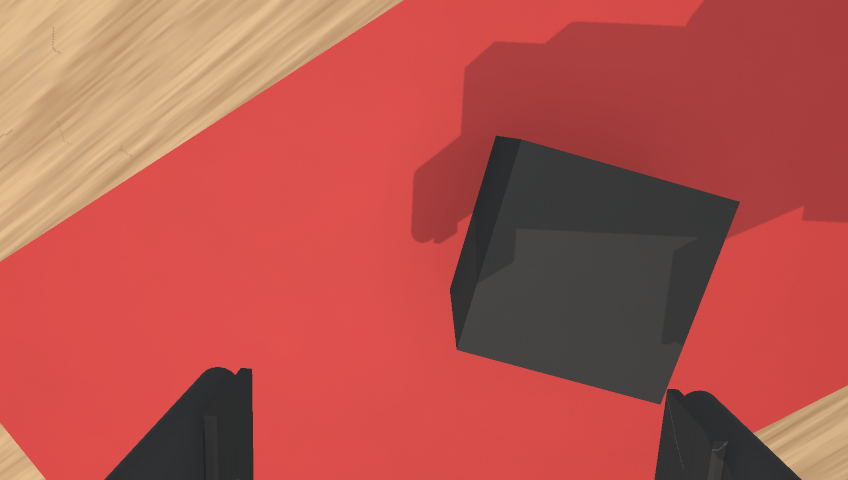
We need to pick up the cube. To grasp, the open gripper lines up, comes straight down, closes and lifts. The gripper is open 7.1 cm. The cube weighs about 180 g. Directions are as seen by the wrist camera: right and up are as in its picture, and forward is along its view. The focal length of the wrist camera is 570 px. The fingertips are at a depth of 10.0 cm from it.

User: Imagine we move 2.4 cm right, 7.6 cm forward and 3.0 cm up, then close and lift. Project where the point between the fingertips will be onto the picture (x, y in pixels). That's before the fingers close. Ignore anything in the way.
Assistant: (520, 255)

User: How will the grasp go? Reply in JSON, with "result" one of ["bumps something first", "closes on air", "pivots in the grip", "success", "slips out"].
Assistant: {"result": "bumps something first"}

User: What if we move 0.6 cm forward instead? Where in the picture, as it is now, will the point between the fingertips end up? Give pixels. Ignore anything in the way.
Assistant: (453, 430)
